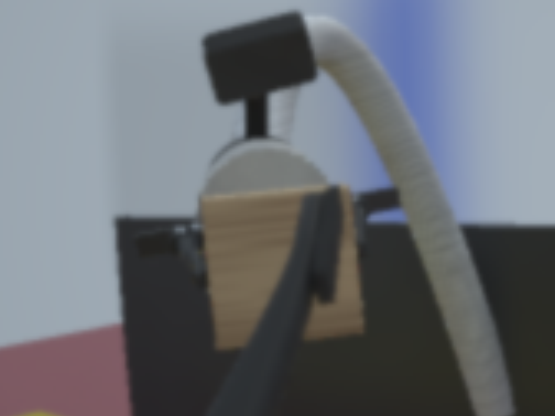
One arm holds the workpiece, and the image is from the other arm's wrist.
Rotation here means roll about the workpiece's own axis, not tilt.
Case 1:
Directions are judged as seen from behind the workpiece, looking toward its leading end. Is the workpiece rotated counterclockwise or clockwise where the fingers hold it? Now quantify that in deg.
5° counterclockwise

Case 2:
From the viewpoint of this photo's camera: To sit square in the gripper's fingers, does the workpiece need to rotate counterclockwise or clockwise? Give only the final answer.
counterclockwise

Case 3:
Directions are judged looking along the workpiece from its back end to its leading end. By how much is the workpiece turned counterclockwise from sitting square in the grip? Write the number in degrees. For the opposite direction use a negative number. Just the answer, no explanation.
5

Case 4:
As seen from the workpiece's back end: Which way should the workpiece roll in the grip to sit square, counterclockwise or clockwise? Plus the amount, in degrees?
5° clockwise
